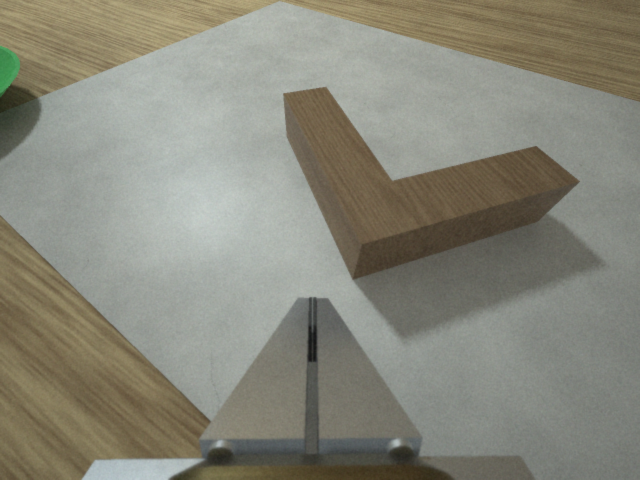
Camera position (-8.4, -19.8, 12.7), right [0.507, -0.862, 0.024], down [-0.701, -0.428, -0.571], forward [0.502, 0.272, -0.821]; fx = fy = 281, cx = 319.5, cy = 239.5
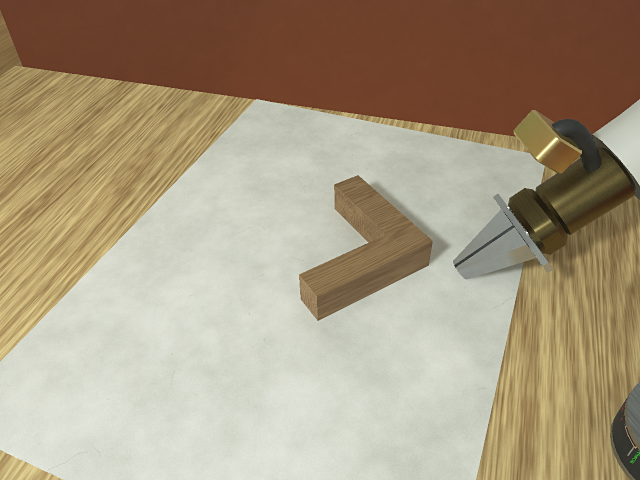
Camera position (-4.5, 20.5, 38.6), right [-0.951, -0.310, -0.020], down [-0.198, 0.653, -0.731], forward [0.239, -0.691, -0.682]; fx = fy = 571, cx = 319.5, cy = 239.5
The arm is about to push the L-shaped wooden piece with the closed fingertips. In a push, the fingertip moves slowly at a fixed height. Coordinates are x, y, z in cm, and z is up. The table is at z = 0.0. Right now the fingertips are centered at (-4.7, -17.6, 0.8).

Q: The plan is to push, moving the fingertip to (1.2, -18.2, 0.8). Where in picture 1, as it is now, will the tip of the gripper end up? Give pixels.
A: (378, 228)

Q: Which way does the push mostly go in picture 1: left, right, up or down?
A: up

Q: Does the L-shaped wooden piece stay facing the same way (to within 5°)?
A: No
